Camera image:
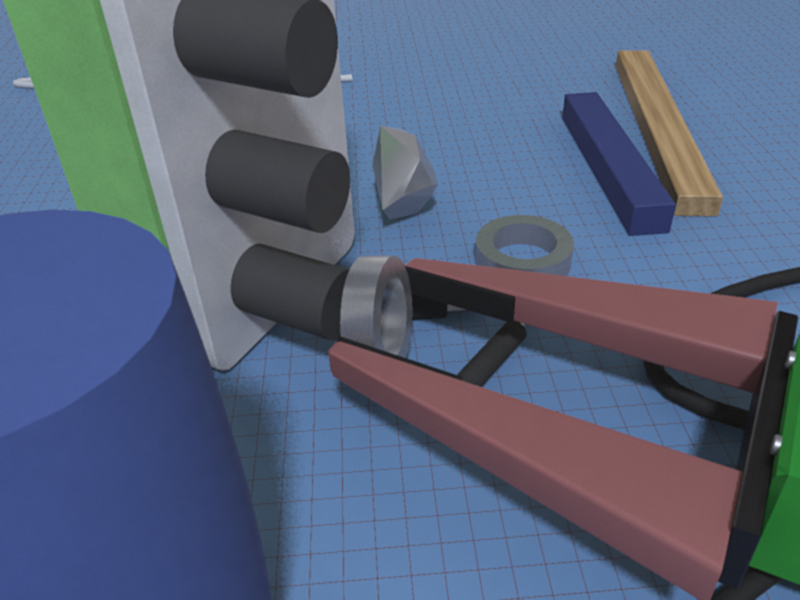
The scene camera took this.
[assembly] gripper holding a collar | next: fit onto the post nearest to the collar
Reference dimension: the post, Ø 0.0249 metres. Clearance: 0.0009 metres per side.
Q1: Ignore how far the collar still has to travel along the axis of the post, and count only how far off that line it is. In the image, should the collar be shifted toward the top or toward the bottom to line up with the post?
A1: Toward the top
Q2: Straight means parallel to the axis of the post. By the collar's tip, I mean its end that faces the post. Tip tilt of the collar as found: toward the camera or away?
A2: As found, the tip is tilted 3° toward the camera.
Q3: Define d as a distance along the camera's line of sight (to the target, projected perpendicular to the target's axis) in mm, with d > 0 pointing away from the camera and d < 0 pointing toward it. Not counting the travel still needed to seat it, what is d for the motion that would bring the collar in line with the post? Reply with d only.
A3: -1
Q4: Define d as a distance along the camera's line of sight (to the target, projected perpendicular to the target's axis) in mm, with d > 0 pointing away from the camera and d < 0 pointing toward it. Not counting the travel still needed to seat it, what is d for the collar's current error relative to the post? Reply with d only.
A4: 1
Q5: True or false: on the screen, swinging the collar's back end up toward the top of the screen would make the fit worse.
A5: True
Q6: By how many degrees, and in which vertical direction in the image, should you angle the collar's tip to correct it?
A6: 15° up
